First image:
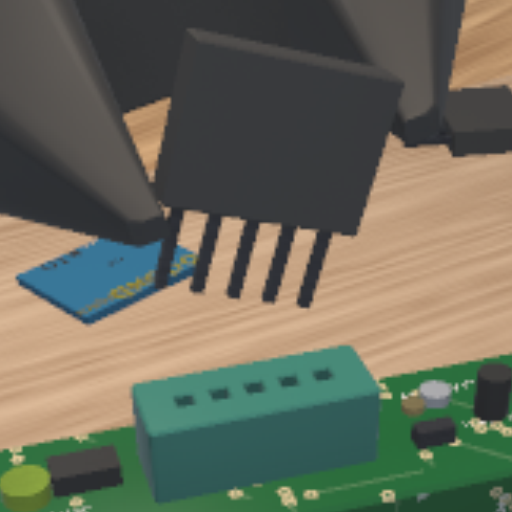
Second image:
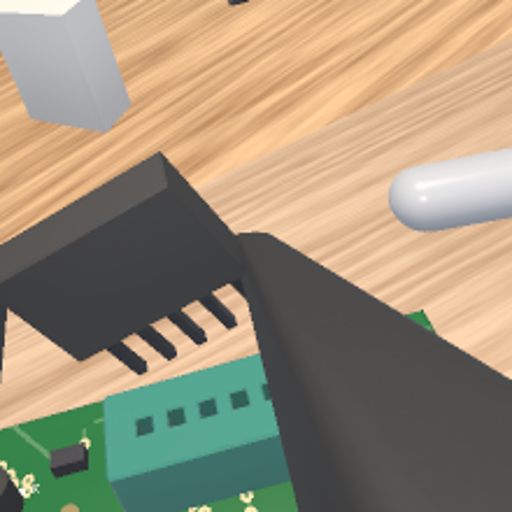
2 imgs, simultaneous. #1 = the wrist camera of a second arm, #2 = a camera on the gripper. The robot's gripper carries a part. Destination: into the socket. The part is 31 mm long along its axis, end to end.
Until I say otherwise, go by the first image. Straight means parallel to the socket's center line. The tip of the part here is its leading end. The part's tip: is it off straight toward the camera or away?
Toward, by 9°.

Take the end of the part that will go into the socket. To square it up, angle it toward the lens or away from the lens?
Away from the lens

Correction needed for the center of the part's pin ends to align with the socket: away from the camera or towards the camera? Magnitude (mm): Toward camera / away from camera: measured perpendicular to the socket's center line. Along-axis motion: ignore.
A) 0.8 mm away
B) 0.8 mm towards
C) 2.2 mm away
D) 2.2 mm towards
A

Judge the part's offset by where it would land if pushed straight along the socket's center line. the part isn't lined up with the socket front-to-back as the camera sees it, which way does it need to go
back, away from the camera

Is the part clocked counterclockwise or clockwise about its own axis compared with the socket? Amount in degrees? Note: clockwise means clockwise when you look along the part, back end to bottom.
1 deg clockwise

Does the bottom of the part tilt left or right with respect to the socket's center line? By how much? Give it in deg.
16 deg left

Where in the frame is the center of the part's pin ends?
(232, 296)

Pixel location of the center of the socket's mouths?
(254, 386)

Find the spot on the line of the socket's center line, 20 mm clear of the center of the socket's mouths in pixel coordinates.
(251, 259)

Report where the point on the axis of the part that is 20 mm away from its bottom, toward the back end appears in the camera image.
(272, 147)

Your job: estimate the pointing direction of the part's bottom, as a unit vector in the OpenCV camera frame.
[-0.23, 0.83, 0.51]

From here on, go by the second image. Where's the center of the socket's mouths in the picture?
(207, 407)

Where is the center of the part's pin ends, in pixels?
(201, 338)

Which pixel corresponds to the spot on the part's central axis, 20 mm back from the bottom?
(123, 267)

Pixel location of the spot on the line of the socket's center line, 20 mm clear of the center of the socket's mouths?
(175, 321)

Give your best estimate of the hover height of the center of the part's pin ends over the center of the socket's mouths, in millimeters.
15.1

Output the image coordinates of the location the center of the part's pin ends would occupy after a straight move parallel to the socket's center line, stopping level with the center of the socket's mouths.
(224, 401)

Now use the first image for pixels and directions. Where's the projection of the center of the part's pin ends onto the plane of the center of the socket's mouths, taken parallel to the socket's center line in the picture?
(236, 390)

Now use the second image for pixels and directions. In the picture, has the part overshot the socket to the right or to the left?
It has overshot to the right.

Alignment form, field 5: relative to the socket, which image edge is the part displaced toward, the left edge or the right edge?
Right edge

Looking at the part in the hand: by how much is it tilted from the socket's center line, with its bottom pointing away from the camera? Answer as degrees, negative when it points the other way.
+2

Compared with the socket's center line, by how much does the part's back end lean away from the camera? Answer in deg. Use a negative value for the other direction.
-2
